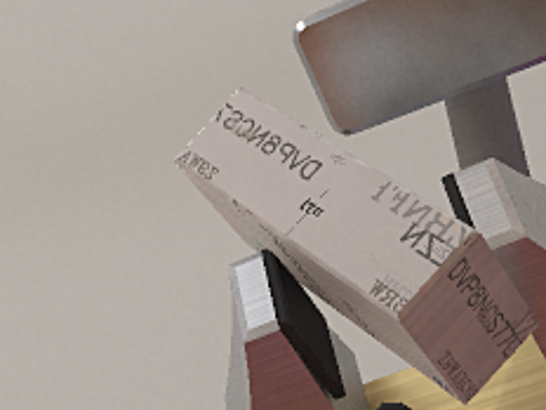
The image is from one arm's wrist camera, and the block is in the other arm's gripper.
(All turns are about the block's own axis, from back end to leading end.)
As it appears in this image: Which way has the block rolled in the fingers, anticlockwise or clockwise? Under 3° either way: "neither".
anticlockwise
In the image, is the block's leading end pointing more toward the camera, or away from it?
toward
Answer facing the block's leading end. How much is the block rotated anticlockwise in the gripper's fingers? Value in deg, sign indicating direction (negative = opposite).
31
